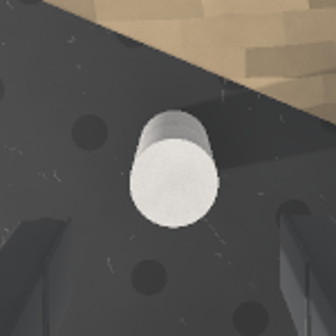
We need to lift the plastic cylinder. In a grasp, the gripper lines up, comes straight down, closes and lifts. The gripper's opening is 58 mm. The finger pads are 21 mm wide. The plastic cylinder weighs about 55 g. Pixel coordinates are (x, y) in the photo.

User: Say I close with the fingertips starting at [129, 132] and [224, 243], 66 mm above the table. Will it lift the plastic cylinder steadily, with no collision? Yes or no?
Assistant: No
